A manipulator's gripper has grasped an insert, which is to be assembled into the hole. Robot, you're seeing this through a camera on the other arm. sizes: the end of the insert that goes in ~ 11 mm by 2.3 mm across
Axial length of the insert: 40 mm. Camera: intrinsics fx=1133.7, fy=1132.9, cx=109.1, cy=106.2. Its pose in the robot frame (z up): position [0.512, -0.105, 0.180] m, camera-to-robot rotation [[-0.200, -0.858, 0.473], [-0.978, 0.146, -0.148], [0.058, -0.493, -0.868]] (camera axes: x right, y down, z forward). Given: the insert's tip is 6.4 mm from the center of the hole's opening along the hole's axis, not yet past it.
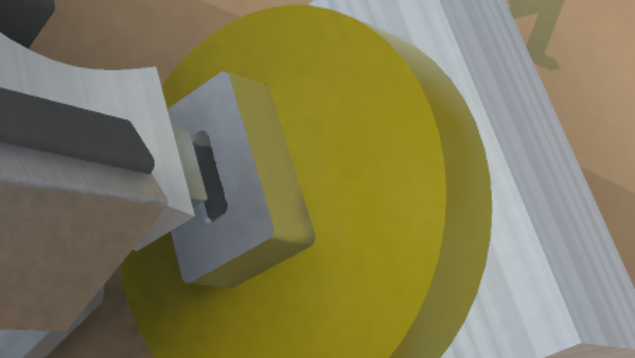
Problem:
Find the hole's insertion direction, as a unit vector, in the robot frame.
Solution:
[0.00, -0.78, -0.62]

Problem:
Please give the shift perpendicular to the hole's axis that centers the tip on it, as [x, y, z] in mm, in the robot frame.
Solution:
[1.5, 1.9, -2.5]

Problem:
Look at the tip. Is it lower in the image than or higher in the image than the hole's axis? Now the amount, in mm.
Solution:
Higher, 0.7 mm

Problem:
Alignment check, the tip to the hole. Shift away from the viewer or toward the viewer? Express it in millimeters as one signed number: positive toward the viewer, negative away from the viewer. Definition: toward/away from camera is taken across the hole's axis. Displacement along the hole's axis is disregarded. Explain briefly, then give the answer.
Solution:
Tip at [192, 168], hole at [205, 176]
Gap along the axis ≈ 6.4 mm
Pushed straight in, it lands at [223, 175]
Its miss has a component of 17.7 px toward the viewer
Scale that way ≈ 5.21 px/mm
Offset = 17.7 / 5.21 = 3.4 mm
=> -3.4

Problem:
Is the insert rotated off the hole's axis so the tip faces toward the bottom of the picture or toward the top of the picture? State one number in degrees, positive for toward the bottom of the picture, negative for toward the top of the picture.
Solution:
0

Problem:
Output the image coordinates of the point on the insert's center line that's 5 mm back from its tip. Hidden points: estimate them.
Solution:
[167, 162]

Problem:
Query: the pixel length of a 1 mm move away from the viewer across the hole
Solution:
5.1

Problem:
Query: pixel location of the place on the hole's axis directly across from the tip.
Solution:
[174, 169]

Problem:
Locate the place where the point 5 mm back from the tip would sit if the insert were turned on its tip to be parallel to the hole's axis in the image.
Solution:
[167, 162]
